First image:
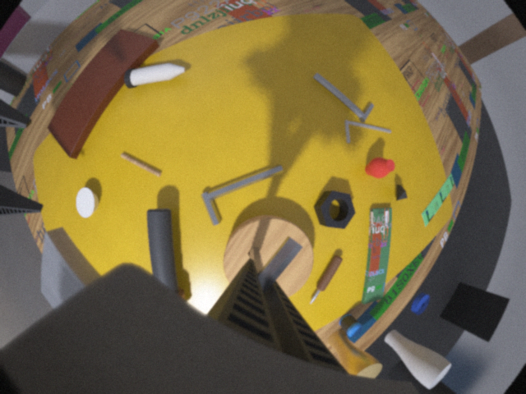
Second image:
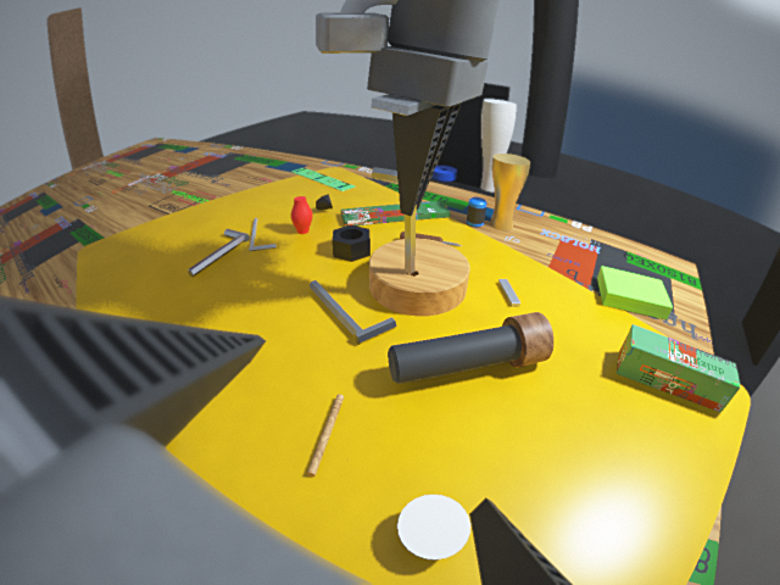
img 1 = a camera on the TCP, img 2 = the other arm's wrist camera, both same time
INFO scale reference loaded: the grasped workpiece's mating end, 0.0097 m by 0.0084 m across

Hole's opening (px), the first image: [253, 253]
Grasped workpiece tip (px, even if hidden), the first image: [255, 251]
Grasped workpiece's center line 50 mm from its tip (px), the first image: [256, 266]
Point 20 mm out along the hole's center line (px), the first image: [255, 259]
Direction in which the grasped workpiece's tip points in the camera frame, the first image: [-0.06, 0.06, 1.00]
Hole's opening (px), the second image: [412, 272]
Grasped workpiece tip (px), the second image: [409, 270]
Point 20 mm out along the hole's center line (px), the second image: [414, 252]
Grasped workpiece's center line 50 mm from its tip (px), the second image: [410, 219]
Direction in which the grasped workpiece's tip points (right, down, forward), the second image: [0.02, 0.77, 0.64]
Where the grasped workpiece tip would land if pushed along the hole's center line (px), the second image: [409, 272]
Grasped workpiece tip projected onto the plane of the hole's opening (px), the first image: [254, 250]
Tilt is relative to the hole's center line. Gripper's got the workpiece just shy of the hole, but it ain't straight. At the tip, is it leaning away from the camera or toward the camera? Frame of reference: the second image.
Away
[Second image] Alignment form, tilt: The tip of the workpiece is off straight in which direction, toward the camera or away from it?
The tip is off straight by 4° away from the camera.
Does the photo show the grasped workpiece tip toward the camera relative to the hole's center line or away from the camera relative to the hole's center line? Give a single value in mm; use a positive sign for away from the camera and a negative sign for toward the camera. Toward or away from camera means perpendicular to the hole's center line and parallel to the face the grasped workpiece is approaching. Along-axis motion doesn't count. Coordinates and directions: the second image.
0.7
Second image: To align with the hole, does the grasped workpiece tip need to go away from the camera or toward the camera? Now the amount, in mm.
Toward, 0.7 mm
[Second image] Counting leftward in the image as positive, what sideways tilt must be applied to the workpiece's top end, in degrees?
-2°
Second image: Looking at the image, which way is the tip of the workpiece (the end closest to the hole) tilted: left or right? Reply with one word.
right
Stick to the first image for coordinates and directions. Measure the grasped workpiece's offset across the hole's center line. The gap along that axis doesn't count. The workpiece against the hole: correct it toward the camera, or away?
away
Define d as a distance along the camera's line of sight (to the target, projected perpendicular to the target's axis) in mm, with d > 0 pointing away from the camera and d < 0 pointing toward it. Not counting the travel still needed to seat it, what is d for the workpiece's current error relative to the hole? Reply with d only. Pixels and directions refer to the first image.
-2.0
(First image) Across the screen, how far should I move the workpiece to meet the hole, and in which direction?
2.1 mm to the left
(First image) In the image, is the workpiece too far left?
No
